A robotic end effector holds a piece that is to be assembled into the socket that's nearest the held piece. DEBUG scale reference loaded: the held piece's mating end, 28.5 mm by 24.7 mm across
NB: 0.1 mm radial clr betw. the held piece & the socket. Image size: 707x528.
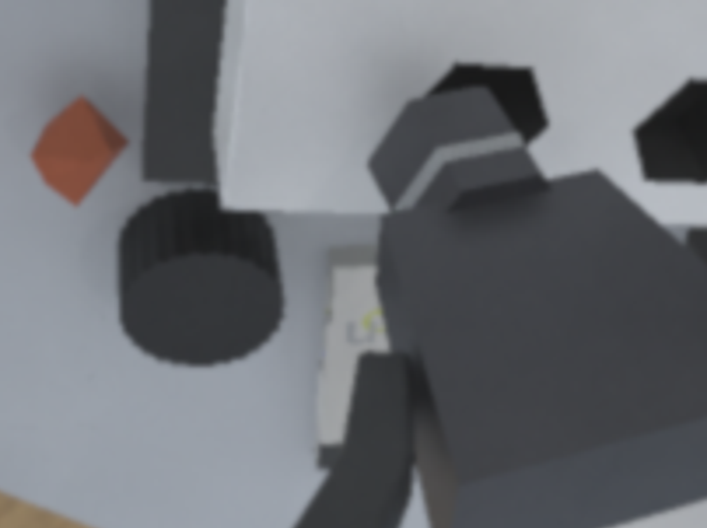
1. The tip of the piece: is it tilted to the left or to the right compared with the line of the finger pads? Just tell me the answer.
Left
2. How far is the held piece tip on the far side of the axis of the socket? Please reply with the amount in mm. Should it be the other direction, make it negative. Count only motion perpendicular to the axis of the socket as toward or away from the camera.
-4
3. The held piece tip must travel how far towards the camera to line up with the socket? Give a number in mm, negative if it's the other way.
-4
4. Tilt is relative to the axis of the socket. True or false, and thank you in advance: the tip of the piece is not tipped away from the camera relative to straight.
True
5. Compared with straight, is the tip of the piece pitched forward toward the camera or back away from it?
The tip is pitched forward toward the camera.
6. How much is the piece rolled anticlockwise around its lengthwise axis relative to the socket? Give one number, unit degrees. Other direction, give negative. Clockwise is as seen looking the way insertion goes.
8
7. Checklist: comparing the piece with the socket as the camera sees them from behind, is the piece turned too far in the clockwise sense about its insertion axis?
No
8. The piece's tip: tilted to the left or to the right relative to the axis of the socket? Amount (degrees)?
10° left
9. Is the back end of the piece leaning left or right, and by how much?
Right, 10°
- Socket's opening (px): (477, 121)
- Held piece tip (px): (438, 146)
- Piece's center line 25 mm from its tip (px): (494, 240)
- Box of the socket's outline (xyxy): [405, 62, 548, 175]
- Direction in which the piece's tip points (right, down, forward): [-0.34, -0.74, 0.58]
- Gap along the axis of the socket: 7 mm
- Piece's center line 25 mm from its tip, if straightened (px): (467, 241)
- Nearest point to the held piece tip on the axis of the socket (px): (486, 147)
